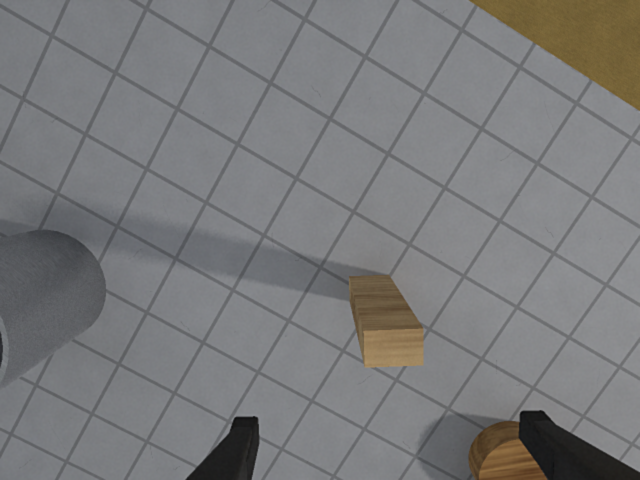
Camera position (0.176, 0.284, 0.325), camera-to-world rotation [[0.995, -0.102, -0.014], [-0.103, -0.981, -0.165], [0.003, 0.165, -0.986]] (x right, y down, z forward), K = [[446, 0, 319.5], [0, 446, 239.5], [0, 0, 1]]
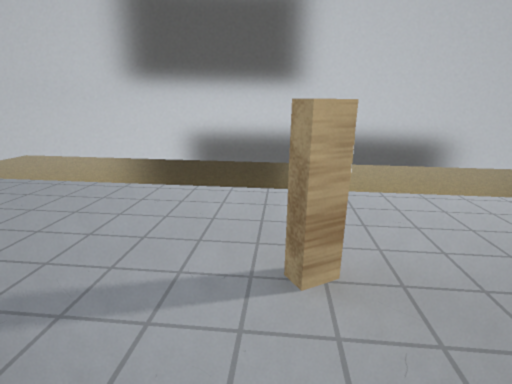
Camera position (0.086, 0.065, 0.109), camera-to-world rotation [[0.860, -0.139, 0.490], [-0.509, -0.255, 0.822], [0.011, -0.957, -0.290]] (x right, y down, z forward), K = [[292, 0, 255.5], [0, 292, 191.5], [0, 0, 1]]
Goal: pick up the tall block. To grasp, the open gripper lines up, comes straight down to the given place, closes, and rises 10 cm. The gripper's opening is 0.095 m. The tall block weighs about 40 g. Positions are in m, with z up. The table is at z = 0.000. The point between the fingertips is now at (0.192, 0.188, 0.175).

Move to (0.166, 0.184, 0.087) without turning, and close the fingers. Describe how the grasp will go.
A finger hits the tall block on the way in.
